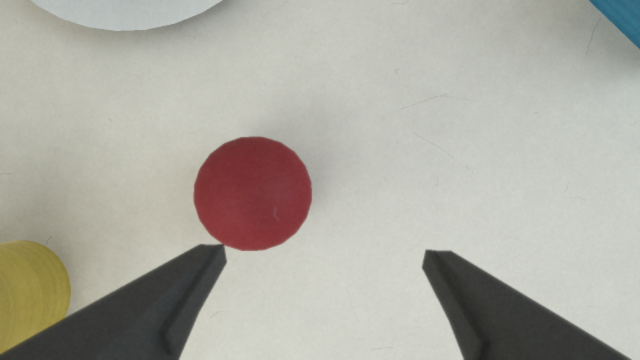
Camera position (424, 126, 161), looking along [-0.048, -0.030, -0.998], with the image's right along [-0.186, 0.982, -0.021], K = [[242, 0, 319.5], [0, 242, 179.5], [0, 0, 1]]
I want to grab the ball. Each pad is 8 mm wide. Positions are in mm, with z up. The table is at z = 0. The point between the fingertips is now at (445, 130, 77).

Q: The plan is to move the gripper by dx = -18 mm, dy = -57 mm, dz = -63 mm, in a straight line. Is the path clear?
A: No.

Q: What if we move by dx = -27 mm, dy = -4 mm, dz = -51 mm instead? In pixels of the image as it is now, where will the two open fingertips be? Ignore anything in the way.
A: (265, 180) and (386, 183)

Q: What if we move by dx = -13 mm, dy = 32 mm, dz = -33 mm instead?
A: (325, 220) and (467, 224)

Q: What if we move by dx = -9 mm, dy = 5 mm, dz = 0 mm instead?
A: (244, 230) and (440, 235)
